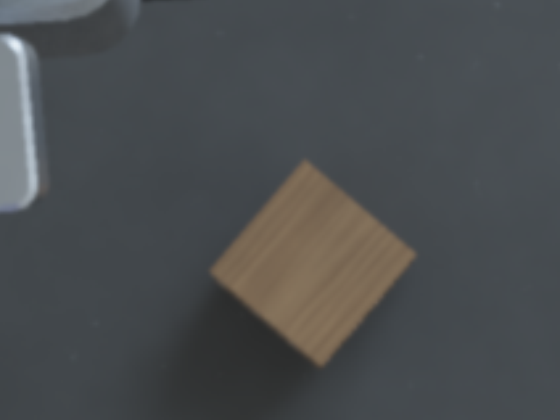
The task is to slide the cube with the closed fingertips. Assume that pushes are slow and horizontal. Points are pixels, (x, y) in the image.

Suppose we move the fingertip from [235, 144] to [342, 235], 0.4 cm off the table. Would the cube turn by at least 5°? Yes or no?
Yes
